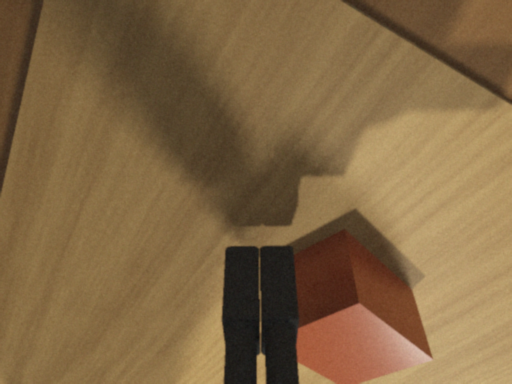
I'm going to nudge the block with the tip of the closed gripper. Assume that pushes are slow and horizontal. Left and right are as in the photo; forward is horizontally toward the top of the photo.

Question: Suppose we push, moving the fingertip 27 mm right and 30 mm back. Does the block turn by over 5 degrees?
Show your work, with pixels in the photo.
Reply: The push goes from [259, 266] to [333, 316].
In the photo, it goes mostly right.
The center of mass is at [344, 314]. Projected to the push's height, it's at [346, 326].
The push's line passes through the center of mass.
Pushing right, through the center of mass, slides it with almost no turn.
Answer: No
